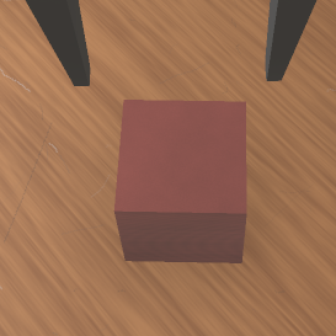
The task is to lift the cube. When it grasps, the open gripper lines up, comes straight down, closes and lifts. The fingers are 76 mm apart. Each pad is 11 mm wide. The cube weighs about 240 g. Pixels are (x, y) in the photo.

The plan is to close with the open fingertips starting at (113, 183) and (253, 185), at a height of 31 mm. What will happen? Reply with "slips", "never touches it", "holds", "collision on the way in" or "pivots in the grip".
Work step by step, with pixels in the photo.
Way in: clear.
The fingers overlap it by 34 mm from their tips.
Width at the pads: 64 mm
Once gripped, the pads press on it head-on.
Weight: about 240 g
Center of mass: (184, 183), 1 mm horizontally from the middle of where it's gripped
The pads can hold that.
Answer: holds
